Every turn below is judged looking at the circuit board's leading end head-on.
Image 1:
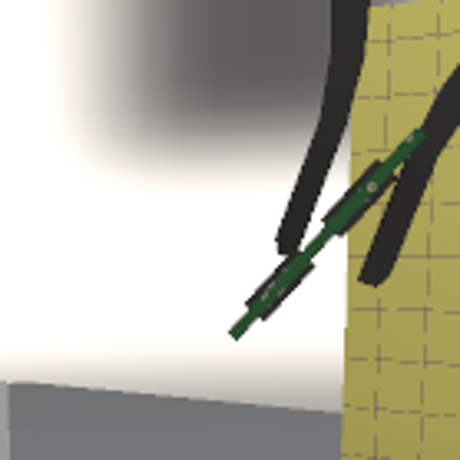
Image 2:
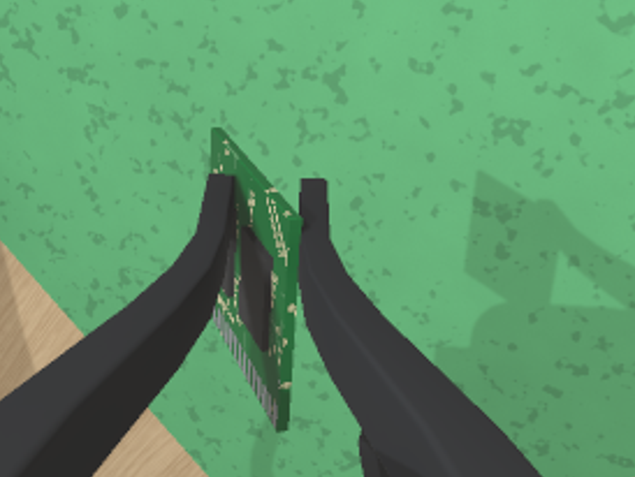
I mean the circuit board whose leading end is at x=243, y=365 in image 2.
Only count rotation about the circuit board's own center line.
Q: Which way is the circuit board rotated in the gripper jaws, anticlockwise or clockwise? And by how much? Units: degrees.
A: 23° clockwise
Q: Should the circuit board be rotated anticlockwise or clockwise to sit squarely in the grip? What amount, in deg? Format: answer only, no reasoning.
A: 23° anticlockwise
